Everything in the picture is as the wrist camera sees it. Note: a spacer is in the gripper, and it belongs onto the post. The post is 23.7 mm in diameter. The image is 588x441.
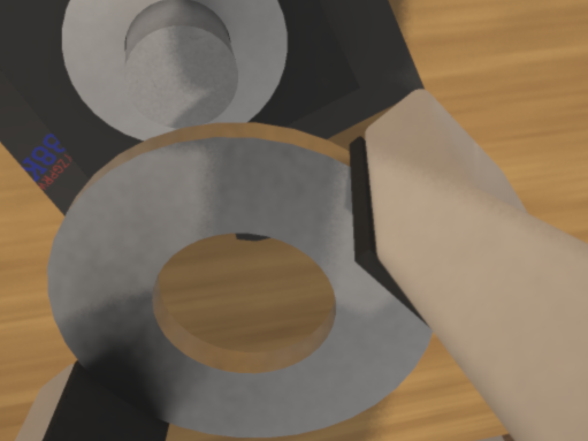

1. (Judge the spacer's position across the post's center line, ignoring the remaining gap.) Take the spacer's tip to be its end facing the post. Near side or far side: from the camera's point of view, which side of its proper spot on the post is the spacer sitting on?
Far side
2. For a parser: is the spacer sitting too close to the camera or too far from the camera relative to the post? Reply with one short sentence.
It is too far from the camera.
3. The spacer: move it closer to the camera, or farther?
Closer
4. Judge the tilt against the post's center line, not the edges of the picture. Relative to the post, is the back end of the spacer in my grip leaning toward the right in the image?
No
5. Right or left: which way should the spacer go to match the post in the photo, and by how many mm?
Left, 5.4 mm
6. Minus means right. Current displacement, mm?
-5.4 mm
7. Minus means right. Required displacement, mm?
5.4 mm
